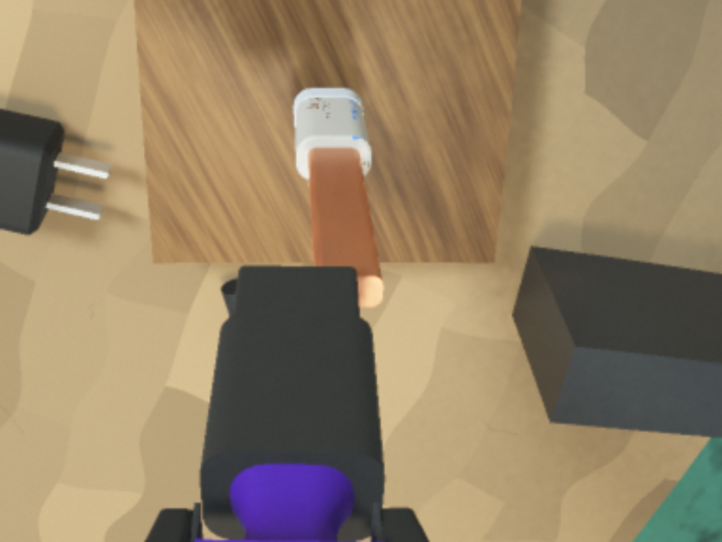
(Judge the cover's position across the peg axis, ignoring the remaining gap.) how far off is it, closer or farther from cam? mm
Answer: farther, 1 mm

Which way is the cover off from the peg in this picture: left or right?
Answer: left

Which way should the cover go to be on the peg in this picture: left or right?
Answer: right

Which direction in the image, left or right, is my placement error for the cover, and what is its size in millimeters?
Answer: Left, 9 mm
